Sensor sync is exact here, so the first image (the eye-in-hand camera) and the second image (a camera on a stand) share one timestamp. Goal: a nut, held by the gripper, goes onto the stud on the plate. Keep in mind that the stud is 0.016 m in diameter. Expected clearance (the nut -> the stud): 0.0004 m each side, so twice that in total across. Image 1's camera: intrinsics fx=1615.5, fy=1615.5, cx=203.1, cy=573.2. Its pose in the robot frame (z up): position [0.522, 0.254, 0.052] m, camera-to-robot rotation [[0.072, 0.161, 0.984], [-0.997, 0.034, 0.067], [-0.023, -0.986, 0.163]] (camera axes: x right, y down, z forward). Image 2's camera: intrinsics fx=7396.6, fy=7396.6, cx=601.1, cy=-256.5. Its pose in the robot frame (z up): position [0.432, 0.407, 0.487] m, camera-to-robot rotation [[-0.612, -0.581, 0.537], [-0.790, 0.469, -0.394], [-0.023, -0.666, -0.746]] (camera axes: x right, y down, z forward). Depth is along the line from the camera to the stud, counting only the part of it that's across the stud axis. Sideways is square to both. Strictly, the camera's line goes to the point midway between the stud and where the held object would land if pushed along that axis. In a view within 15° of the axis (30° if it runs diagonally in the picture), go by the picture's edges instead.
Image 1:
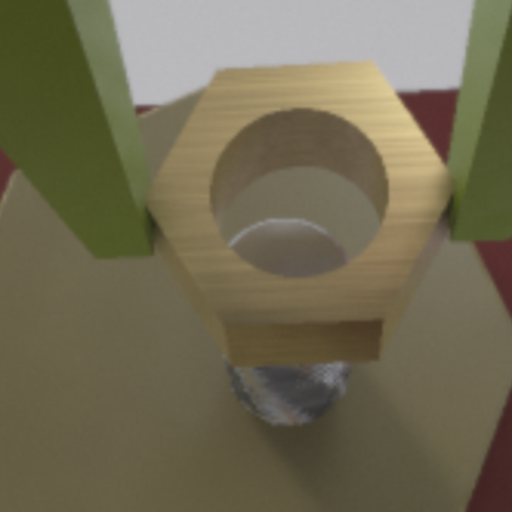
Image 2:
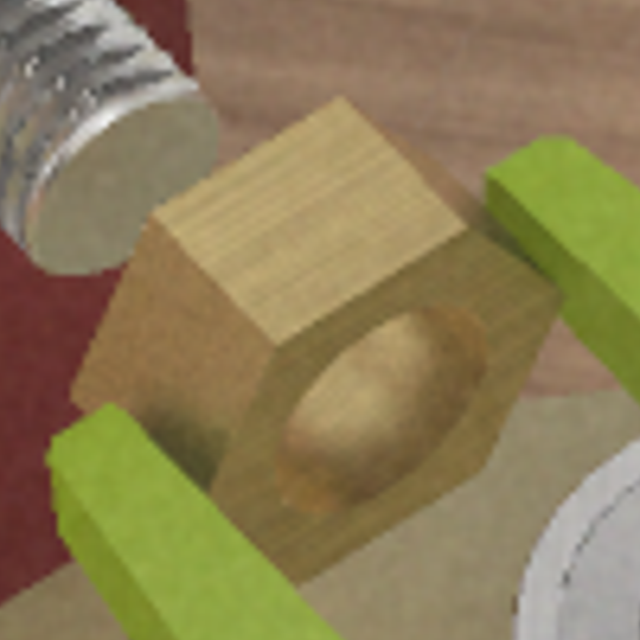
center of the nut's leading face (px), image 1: [300, 244]
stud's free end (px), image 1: [283, 283]
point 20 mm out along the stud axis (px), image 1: [278, 214]
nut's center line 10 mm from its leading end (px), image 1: [299, 206]
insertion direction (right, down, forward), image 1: [0.07, 0.16, 0.98]
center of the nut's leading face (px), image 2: [255, 276]
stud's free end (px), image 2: [128, 186]
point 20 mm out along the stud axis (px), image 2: [310, 380]
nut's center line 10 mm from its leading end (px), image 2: [348, 374]
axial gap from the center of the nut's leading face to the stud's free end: 11.2 mm
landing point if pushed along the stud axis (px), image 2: [154, 169]
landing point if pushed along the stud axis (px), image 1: [302, 281]
